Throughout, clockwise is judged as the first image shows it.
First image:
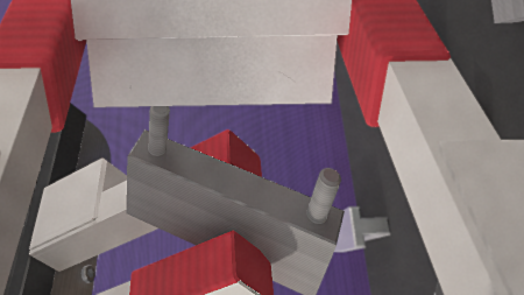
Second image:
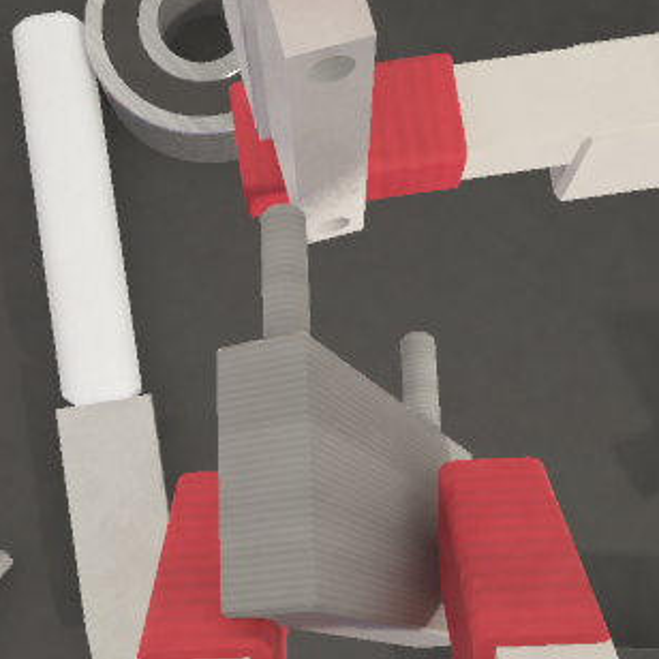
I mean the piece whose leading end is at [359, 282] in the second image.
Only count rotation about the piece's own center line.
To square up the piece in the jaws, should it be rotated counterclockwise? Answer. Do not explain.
Yes
